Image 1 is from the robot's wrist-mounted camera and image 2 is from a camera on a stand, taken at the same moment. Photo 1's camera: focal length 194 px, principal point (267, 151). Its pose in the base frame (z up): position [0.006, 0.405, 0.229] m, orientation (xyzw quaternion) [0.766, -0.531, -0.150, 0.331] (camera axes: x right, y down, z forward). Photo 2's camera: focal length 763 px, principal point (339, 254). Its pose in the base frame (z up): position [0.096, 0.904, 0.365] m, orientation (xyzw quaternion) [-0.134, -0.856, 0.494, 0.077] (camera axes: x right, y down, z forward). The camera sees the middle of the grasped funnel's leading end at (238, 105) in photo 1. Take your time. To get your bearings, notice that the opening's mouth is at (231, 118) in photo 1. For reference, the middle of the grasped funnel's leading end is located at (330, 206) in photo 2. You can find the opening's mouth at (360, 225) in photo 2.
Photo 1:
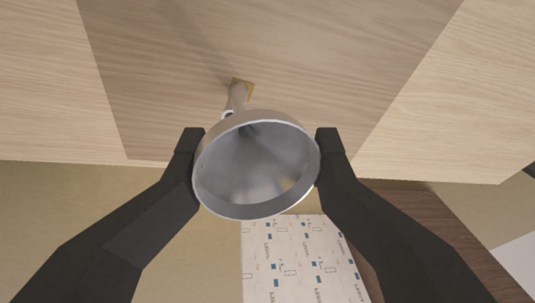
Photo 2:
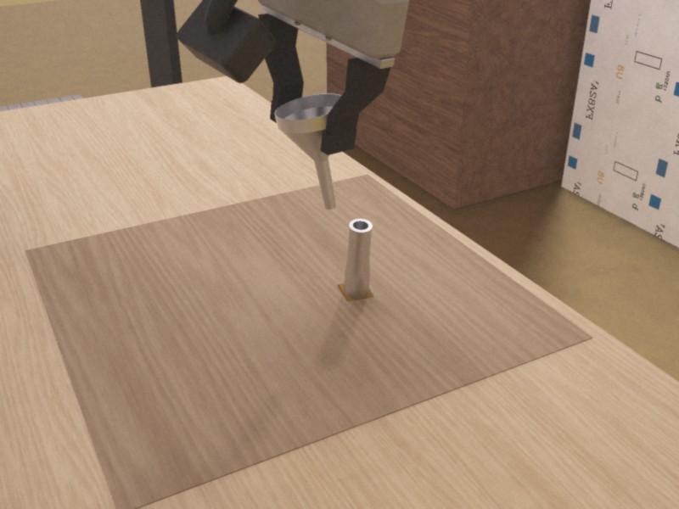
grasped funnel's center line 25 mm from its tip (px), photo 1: (242, 119)
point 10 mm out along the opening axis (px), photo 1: (229, 124)
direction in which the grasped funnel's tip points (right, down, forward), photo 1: [-0.24, -0.55, 0.80]
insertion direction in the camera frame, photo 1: [0.00, -0.63, 0.78]
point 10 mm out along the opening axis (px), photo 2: (361, 215)
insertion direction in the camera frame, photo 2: [-0.04, 0.80, 0.60]
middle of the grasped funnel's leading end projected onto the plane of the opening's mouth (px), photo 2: (329, 229)
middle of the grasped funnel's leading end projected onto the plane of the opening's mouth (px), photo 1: (241, 94)
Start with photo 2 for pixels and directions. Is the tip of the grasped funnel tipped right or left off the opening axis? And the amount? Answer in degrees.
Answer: 13 degrees right
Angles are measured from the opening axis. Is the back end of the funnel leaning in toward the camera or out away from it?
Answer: away
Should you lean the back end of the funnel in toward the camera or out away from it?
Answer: toward
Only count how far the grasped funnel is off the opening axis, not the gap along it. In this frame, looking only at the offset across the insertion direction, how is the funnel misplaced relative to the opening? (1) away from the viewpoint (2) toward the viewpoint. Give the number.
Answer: 2
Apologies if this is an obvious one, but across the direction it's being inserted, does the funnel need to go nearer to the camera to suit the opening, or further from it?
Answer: further
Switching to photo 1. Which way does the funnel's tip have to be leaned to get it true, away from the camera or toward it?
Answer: Toward
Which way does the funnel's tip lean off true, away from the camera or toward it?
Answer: Away
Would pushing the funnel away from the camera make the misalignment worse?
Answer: No
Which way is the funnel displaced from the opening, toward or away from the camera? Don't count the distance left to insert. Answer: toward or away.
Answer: toward
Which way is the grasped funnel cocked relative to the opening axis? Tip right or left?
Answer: left
